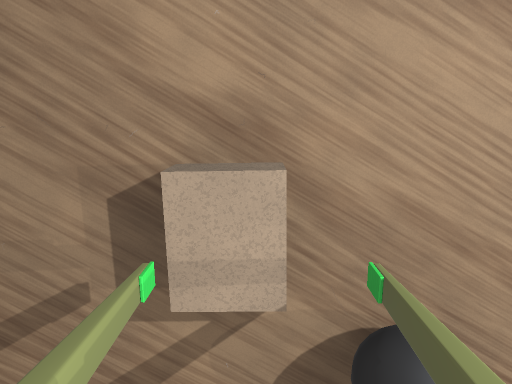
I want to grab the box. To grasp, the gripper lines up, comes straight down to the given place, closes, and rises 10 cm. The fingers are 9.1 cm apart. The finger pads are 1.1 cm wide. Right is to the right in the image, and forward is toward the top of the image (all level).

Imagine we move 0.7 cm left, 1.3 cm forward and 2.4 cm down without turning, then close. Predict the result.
It's held firmly, and lifts cleanly.
